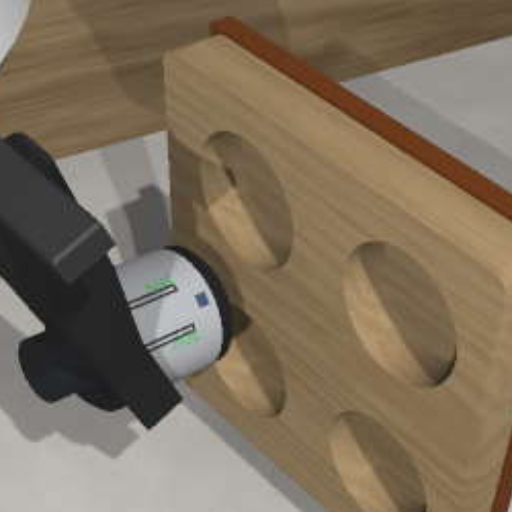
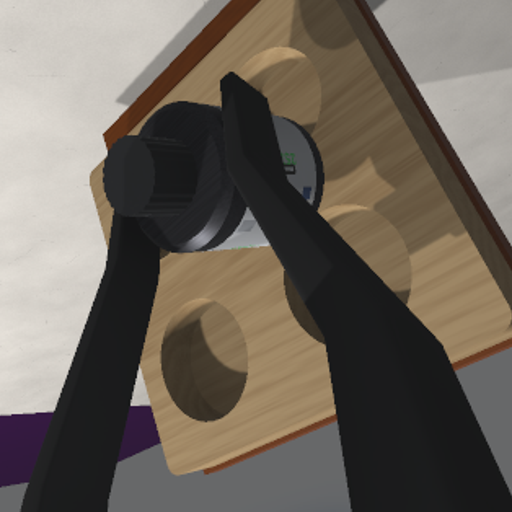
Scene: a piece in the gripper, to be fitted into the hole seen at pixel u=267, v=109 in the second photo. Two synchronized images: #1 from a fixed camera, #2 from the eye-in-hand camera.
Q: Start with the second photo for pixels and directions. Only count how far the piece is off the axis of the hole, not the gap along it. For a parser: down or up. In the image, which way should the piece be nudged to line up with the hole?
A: up
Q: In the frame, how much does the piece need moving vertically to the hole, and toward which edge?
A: 18.2 mm, toward the top edge
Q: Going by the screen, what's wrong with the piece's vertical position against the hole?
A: It's low
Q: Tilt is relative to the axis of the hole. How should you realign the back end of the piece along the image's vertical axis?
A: Tilt it up
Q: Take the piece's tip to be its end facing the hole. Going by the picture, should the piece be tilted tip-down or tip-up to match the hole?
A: tip-down
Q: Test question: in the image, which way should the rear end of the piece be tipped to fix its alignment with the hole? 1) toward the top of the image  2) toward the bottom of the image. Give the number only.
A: 1
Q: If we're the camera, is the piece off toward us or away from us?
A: toward us
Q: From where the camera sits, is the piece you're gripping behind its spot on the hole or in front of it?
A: In front
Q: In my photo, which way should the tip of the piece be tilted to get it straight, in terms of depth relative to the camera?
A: Toward the camera
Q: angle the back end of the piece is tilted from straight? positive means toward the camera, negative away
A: +3°
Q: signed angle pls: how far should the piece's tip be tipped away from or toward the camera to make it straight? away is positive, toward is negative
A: -3°
